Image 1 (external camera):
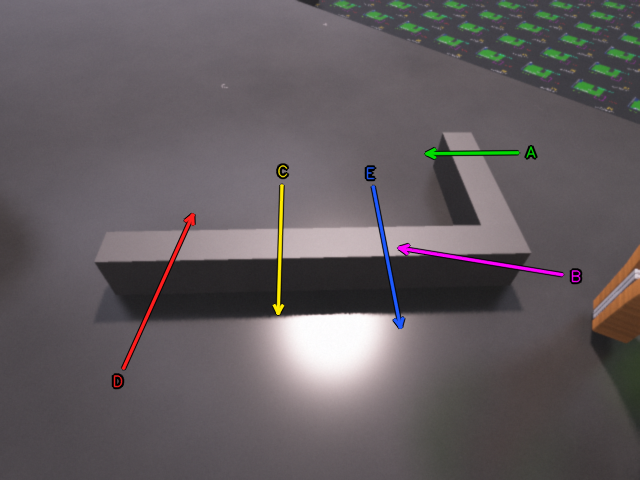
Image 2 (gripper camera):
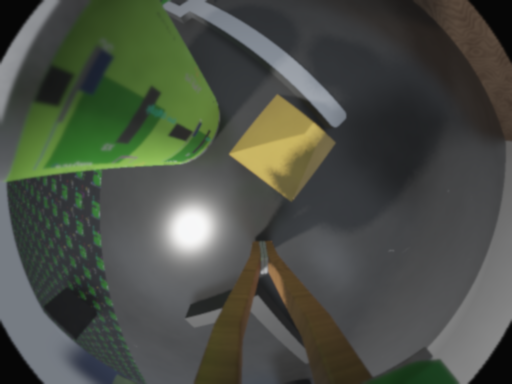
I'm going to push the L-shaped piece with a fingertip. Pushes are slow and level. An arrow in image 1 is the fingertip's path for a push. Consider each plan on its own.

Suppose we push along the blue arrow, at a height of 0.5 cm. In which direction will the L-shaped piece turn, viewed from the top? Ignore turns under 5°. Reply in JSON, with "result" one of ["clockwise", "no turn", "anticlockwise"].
{"result": "clockwise"}

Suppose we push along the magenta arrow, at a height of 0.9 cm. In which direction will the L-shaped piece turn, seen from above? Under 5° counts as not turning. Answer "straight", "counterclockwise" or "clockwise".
straight
